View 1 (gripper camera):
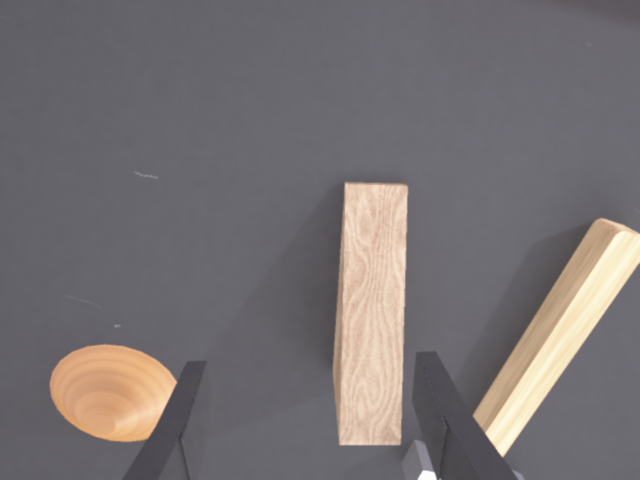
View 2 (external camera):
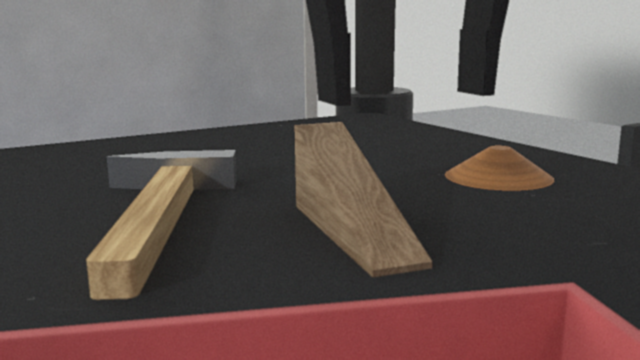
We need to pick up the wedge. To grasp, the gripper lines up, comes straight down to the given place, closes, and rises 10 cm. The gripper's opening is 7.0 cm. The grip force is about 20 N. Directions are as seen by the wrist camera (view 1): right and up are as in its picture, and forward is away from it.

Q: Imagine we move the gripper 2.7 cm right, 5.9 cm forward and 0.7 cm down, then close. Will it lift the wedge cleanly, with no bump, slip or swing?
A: Yes
